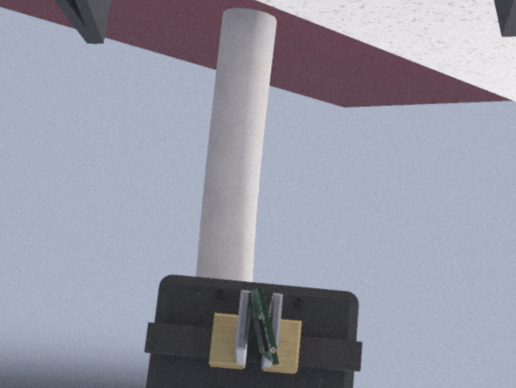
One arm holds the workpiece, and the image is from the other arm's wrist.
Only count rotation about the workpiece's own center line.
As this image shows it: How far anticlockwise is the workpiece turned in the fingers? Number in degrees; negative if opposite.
18
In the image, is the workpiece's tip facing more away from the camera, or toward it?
Toward
